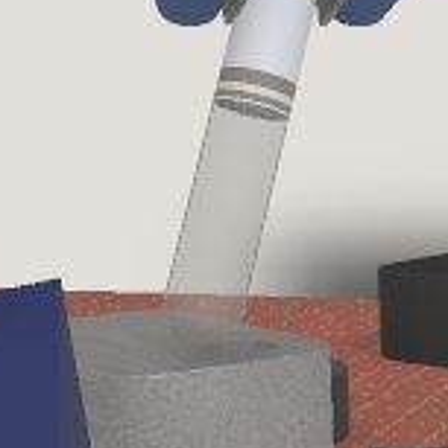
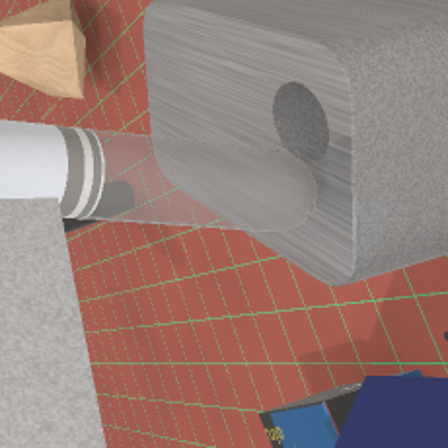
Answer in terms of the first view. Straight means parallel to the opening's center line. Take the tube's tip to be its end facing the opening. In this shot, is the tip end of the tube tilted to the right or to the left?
It's tilted to the left.
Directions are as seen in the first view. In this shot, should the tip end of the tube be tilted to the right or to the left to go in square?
It should be tilted to the right.
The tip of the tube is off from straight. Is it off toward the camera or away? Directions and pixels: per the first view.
toward
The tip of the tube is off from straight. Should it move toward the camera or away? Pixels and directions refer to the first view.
away
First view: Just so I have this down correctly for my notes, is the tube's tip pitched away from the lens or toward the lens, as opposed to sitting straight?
Toward
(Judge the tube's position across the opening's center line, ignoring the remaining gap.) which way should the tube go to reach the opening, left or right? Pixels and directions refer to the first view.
right
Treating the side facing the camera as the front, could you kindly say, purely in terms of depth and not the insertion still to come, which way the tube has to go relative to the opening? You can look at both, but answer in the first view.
Toward the back
